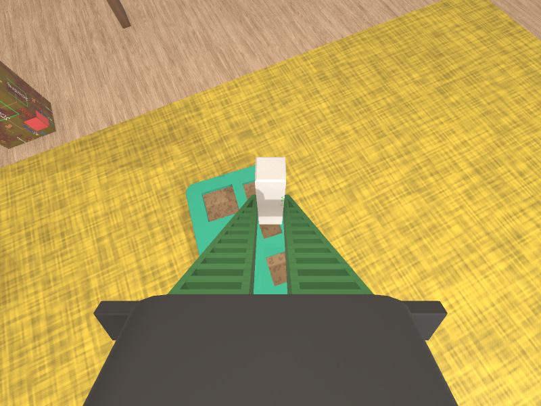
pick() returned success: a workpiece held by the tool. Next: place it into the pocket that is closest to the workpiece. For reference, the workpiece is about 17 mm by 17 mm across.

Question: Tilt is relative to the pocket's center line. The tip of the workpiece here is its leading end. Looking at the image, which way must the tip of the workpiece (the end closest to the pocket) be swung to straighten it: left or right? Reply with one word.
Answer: right
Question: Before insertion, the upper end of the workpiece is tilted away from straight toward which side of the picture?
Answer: Right
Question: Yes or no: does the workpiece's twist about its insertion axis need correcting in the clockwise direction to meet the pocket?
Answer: No
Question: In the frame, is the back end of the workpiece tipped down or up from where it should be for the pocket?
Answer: up
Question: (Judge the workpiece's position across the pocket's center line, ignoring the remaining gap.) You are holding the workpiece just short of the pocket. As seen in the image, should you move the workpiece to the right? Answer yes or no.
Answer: No
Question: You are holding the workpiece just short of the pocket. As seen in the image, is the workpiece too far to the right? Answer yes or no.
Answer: Yes
